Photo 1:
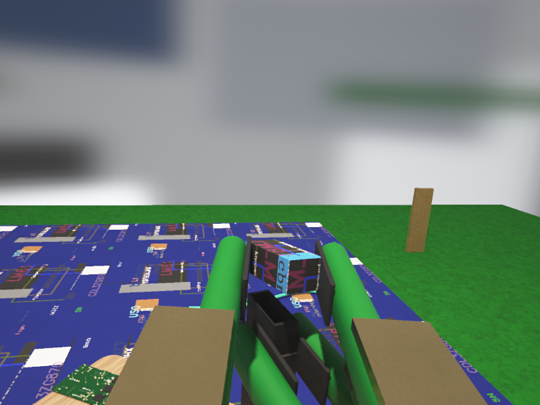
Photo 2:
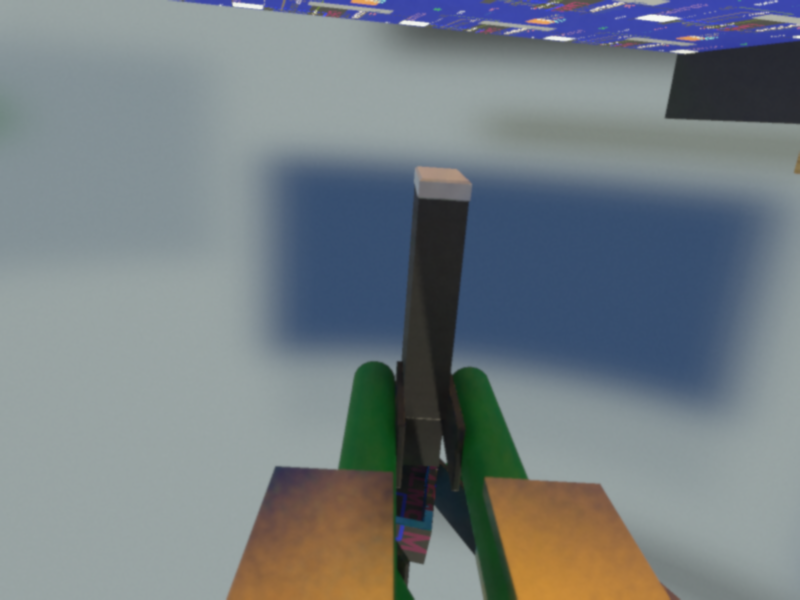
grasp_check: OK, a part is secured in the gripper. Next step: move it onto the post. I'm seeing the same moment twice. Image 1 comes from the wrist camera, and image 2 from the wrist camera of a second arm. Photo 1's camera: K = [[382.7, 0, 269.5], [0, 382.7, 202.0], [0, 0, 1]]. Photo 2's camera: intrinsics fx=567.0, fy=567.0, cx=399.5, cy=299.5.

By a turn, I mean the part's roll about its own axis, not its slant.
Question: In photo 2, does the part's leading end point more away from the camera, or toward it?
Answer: Toward
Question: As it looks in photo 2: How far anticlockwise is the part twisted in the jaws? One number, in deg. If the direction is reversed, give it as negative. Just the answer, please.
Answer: -31
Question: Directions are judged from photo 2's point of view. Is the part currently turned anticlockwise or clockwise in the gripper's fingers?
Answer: Clockwise
